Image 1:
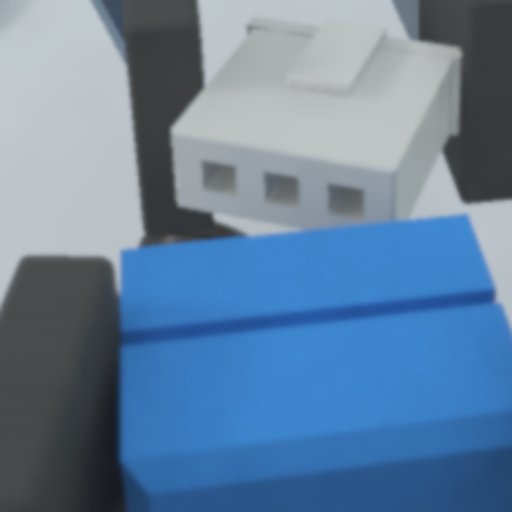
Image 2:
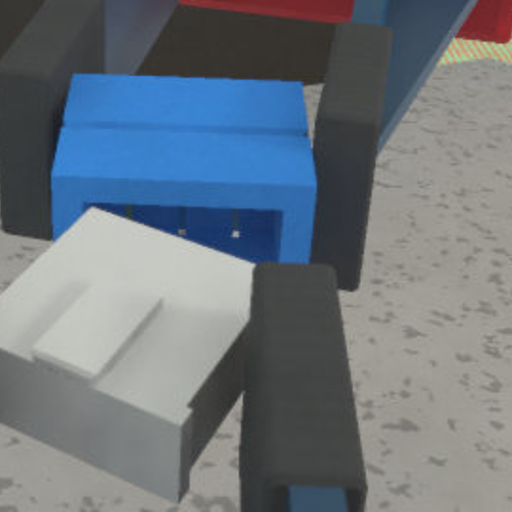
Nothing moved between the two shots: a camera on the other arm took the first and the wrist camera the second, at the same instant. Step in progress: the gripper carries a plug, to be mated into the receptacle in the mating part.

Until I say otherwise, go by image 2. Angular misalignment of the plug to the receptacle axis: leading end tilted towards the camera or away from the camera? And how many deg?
0°

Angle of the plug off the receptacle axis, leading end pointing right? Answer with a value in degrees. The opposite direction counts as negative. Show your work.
Leading end at (183, 271)
20 mm back along its center line: (74, 399)
If it were straight, that would be at (179, 423)
The difference has a component of 105.8 px left
At about 11.74 px/mm, that's 105.8 / 11.74 = 9.0 mm
Its rear end leans asin(9.0 / 20) = 27° that way, so its leading end points right
Final answer: 27

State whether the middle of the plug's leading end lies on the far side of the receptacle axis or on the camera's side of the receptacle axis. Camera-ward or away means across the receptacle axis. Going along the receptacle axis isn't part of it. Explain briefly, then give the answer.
Image 2: leading end at (183, 271), receptacle at (181, 240)
Image 1: leading end at (281, 189), receptacle at (300, 306)
Let g be the gap along the axis, d the offset away from image 2's camera, and s the offset to the right in image 2
s ≈ 0.3 mm
In image 2 it looks 3.1 mm out along the axis: 0.61 g + 0.79 d = 3.1
In image 1 it looks 10.4 mm out along the axis: 0.65 g - 0.75 d + 0.09 s = 10.4
Solving: g = 10.8 mm, d = -4.4 mm
Final answer: camera's side

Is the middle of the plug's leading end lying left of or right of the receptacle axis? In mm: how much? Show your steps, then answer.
Leading end at (183, 271), receptacle at (181, 240)
Gap along the axis ≈ 10.8 mm
Pushed straight in, it lands at (185, 207)
Its miss has a component of 2.9 px right
Scale that way ≈ 9.2 px/mm
Offset = 2.9 / 9.2 = 0.3 mm
Final answer: right, 0.3 mm
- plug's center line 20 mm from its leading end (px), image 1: (351, 79)
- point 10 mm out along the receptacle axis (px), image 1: (287, 234)
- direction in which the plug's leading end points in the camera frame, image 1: [-0.28, 0.46, -0.85]
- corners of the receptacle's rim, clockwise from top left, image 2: (82, 202), (283, 210), (277, 277), (83, 269)
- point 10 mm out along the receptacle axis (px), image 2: (179, 300)
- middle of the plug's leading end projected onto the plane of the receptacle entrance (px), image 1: (295, 265)
